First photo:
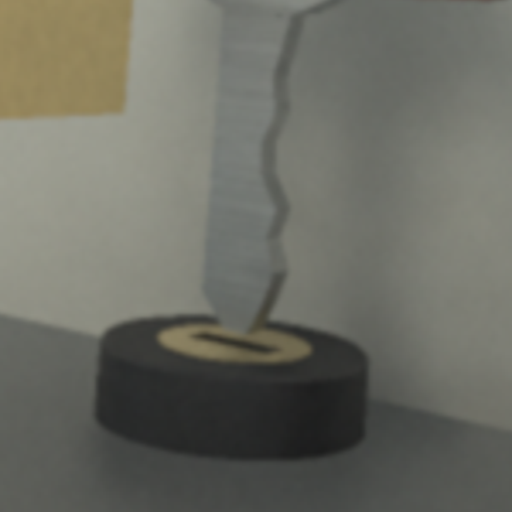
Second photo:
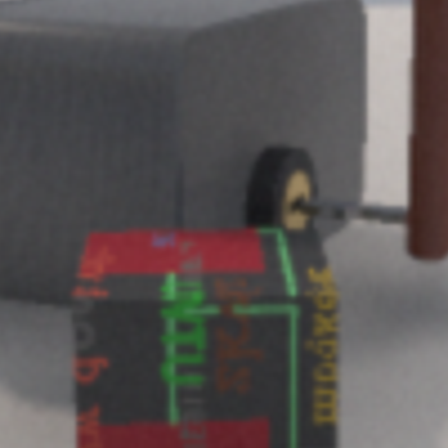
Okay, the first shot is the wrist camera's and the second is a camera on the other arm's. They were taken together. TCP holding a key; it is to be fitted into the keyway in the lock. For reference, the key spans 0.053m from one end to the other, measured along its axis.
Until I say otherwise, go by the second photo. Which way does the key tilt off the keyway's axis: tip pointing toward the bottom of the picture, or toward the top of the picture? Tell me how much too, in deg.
0.0°

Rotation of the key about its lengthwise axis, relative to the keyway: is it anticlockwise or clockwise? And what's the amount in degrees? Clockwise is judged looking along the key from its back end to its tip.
Clockwise, 2.0°

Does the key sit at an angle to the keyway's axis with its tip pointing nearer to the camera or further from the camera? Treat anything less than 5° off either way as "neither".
neither

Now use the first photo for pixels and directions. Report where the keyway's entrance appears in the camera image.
[234, 343]

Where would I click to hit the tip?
[242, 330]

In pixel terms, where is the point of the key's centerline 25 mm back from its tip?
[262, 58]

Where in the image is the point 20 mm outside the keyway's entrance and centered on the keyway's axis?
[250, 125]

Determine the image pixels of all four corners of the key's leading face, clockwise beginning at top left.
[224, 329], [239, 326], [261, 330], [245, 334]

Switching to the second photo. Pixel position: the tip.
[301, 206]

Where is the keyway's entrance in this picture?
[296, 203]

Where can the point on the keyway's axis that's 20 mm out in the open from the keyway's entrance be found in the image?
[381, 212]

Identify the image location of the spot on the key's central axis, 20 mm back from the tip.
[386, 215]

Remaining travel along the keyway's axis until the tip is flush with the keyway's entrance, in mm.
1.2 mm

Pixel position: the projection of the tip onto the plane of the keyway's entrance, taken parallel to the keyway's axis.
[295, 206]

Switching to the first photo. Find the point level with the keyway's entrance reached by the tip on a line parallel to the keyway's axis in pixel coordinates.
[241, 343]
